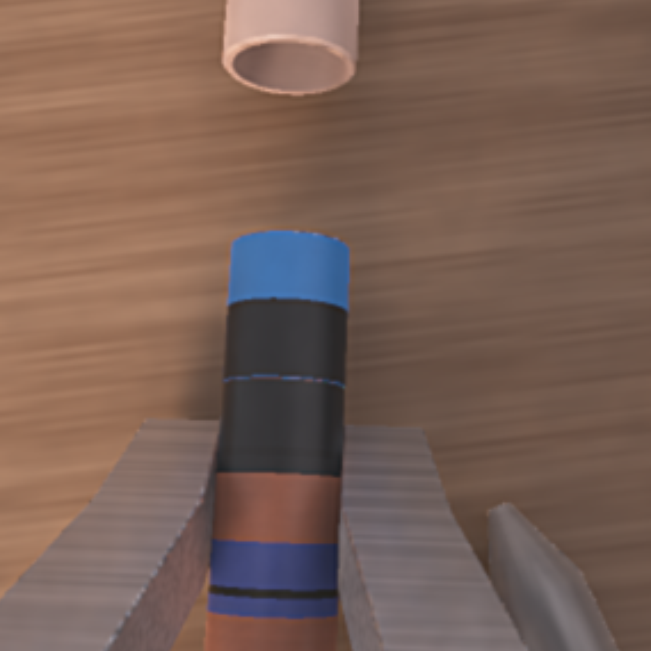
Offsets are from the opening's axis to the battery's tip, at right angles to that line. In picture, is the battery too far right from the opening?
Yes
